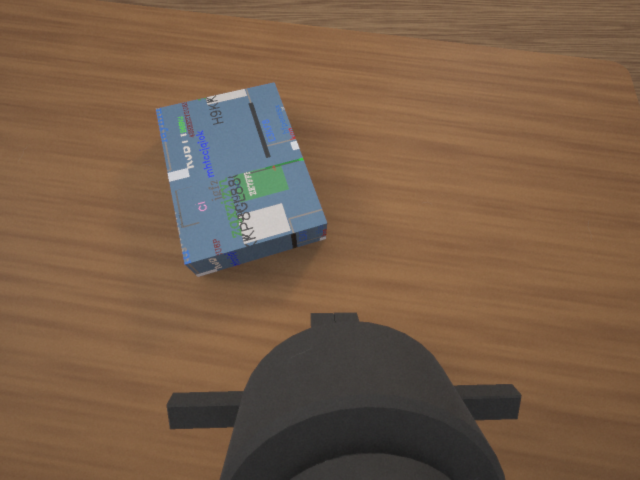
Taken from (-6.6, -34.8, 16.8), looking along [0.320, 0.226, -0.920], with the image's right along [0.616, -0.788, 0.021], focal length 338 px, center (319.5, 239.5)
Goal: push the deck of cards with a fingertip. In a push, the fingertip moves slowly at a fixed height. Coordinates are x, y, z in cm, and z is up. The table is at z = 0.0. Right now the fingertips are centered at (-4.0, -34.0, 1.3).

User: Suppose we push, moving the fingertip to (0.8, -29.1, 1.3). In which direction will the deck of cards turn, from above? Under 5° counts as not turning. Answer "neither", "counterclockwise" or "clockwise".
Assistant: counterclockwise

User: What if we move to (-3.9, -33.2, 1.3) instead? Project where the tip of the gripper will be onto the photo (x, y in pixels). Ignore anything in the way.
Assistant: (320, 308)

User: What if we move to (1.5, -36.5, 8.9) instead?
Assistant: (537, 176)

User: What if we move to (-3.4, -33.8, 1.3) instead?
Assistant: (337, 308)
